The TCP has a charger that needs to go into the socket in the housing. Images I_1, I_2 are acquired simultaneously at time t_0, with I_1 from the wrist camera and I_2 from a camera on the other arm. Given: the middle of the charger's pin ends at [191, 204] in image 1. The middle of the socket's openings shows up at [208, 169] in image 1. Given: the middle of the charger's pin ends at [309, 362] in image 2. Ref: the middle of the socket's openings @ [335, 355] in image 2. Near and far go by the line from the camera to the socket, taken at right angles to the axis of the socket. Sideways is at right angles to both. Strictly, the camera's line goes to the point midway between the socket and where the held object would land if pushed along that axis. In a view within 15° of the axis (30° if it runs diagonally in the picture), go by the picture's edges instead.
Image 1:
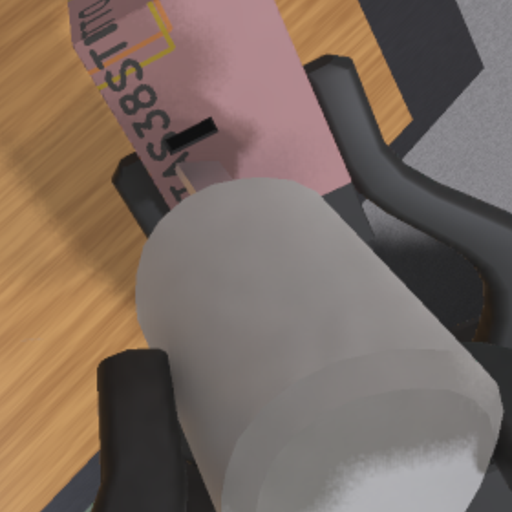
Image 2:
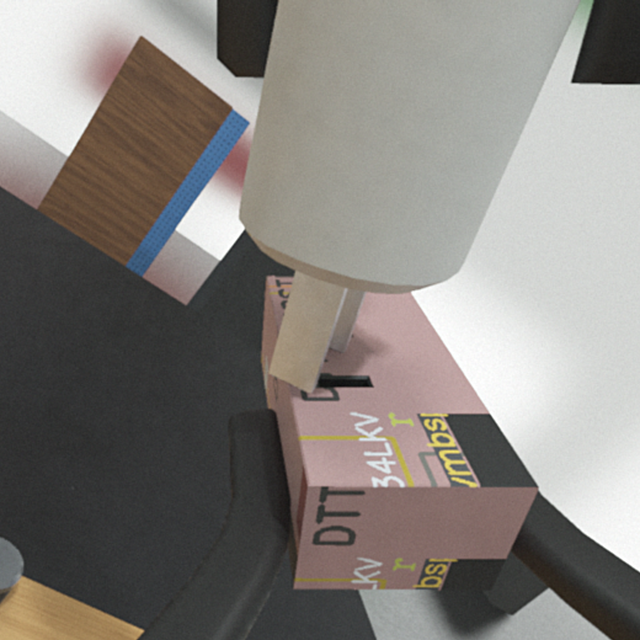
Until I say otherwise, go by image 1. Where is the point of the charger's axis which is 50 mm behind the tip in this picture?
[342, 439]
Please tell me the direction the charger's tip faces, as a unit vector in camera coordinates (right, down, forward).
[-0.17, -0.51, 0.84]
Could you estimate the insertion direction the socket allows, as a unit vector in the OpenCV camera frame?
[-0.04, -0.59, 0.81]
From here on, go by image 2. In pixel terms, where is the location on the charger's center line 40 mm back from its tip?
[404, 54]
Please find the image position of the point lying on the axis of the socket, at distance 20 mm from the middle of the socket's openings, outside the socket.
[354, 229]
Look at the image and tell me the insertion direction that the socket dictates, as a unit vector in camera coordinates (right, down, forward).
[0.01, 0.84, 0.54]
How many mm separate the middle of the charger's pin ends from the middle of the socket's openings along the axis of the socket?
1 mm
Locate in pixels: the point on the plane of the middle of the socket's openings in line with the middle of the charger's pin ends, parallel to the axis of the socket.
[308, 368]
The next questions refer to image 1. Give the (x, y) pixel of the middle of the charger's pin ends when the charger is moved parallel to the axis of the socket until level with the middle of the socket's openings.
[190, 200]
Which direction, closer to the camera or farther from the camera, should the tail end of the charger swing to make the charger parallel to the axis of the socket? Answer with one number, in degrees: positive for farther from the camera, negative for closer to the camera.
2
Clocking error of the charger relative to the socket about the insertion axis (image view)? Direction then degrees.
CW 32 deg
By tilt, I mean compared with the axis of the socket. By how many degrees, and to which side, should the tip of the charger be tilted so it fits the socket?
9° to the right
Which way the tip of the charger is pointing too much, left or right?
It points too much to the left.
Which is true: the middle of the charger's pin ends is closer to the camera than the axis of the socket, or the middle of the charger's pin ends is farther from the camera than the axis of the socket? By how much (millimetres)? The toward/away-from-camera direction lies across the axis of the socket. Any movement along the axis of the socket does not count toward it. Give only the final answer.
Farther, 4 mm
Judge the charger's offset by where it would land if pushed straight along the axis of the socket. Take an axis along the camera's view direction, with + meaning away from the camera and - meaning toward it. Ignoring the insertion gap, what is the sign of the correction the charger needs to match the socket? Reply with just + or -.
-
